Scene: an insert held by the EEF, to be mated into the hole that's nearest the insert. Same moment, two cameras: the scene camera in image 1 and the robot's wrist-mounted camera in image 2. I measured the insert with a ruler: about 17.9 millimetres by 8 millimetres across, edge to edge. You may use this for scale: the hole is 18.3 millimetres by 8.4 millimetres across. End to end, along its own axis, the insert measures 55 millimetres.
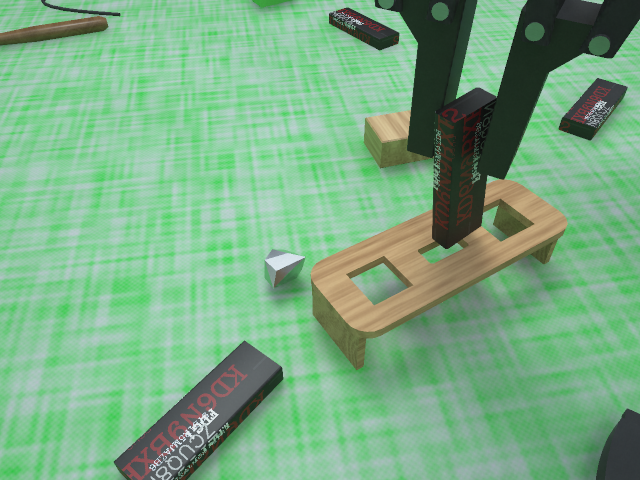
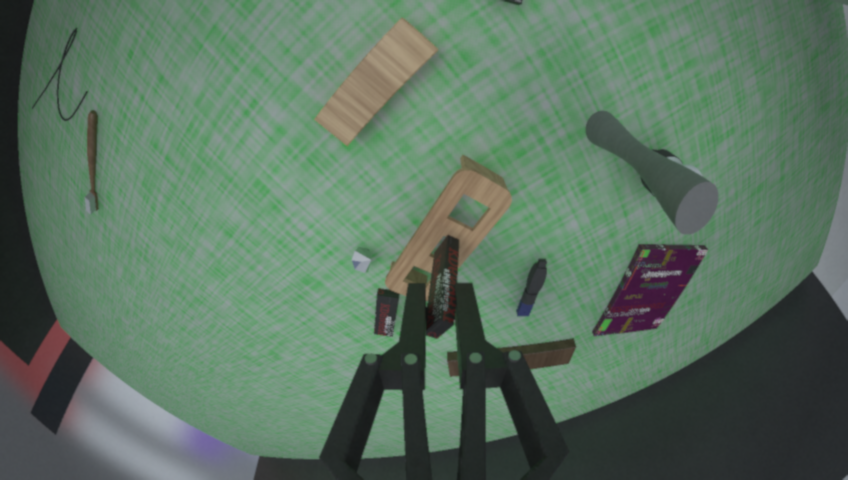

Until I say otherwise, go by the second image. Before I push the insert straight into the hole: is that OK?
Not yet. Tilt the insert's back end 5° right and 6° to the near side, pivoting on its tip. Roll it 3° clockwise, as seen from its back end. Shift the insert 3 mm left and 5 mm to the far side. Then push it straight in.
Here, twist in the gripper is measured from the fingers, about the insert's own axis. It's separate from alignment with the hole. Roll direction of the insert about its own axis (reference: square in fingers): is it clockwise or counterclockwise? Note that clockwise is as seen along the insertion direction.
clockwise
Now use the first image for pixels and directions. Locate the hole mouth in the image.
[443, 247]
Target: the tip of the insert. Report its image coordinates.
[456, 231]
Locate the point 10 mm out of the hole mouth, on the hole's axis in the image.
[447, 227]
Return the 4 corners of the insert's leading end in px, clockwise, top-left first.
[430, 237], [466, 213], [482, 225], [446, 250]
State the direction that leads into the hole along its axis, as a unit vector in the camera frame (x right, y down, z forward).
[0.00, 0.72, 0.70]
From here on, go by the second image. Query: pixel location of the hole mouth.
[442, 248]
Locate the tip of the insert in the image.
[446, 246]
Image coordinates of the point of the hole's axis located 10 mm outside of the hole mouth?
[442, 259]
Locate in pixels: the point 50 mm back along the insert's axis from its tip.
[439, 321]
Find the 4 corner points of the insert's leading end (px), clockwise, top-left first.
[447, 234], [460, 239], [445, 258], [433, 253]
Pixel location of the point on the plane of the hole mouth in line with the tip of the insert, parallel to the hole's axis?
[446, 241]
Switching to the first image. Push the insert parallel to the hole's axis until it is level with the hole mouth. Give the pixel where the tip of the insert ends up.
[454, 240]
